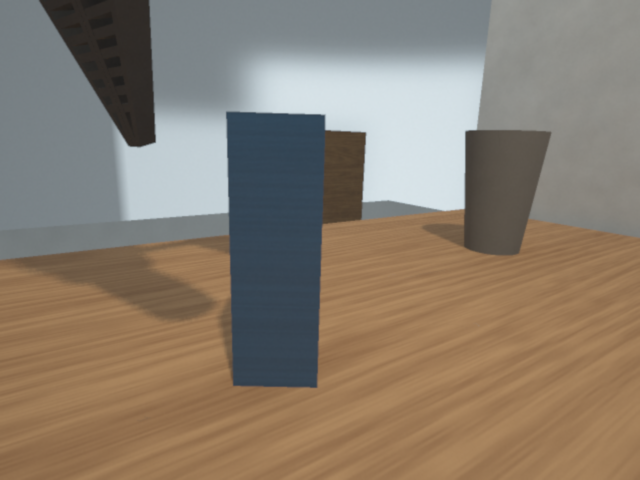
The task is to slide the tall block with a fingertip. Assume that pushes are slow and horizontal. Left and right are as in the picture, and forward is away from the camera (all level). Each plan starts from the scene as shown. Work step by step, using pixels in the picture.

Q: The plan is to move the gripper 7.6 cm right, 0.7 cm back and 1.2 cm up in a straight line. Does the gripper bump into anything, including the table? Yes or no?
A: Path of the gripper's tip: (142, 144) to (321, 119)
Height above the table: 9.6 cm to 10.8 cm
After 3.7 cm, a finger hits the tall block at (240, 115).
Answer: Yes

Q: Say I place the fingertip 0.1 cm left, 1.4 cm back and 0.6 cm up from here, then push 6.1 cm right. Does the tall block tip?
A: Center of mass: (279, 250)
Path: (121, 127) to (280, 132)
The push is 10.2 cm up, and the edge of the base is 1.7 cm past the center of mass.
Tipping takes table friction over about 0.2, and most tables have more.
Answer: Yes

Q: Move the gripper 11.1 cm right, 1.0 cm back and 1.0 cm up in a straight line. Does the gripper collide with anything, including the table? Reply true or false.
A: Path of the gripper's tip: (142, 144) to (408, 127)
Height above the table: 9.6 cm to 10.6 cm
After 3.6 cm, a finger hits the tall block at (238, 115).
Answer: true
